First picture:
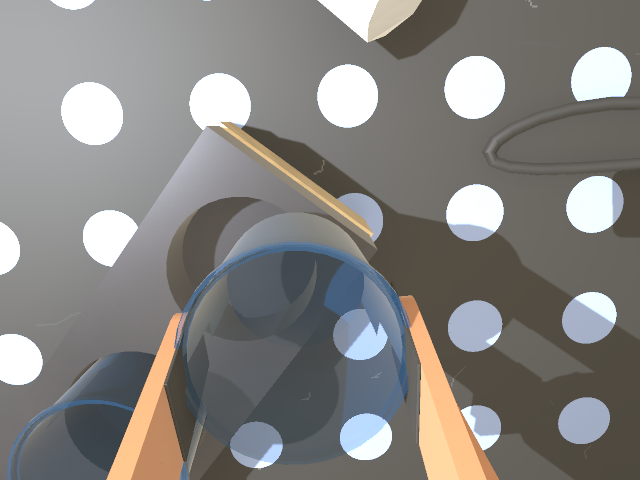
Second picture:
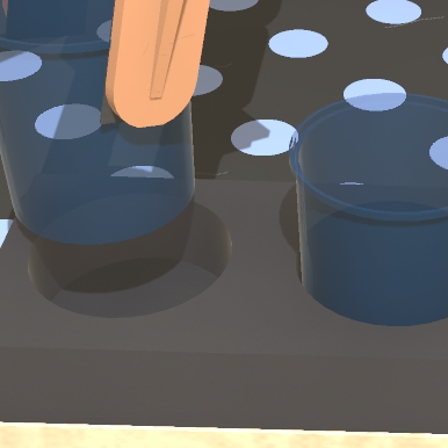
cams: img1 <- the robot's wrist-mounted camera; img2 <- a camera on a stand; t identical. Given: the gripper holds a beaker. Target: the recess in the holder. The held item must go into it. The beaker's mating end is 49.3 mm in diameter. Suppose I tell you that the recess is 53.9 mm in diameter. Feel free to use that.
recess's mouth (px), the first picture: (241, 271)
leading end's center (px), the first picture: (296, 282)
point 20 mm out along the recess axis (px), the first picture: (233, 288)
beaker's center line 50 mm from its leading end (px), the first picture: (295, 341)
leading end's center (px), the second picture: (105, 191)
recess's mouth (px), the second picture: (131, 251)
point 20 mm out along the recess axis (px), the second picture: (123, 190)
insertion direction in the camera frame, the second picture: [-0.04, 0.83, 0.56]
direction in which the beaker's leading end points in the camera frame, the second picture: [-0.03, 0.84, 0.55]
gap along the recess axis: 7.4 mm
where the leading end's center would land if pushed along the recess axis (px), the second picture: (108, 212)
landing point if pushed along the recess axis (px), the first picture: (296, 276)
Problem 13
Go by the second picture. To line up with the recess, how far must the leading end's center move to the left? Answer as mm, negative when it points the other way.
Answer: -4.8
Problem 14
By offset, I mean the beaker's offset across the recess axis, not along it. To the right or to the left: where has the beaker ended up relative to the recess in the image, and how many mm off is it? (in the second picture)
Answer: To the left, 4.8 mm
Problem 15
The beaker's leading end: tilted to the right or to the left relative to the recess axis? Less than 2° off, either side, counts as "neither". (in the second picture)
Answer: neither
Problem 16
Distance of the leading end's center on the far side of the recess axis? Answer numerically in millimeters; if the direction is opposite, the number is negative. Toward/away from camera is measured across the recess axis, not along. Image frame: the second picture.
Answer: +19.1
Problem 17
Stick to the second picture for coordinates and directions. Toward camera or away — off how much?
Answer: 19.1 mm away from the camera.
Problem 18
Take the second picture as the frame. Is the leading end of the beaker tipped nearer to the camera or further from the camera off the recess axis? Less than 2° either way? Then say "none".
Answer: none
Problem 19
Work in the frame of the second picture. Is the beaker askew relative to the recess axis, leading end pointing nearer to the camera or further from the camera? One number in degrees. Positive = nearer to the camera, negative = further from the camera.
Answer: +1.1
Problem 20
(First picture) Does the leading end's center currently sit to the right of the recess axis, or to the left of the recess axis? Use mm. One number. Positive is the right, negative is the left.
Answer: +19.4
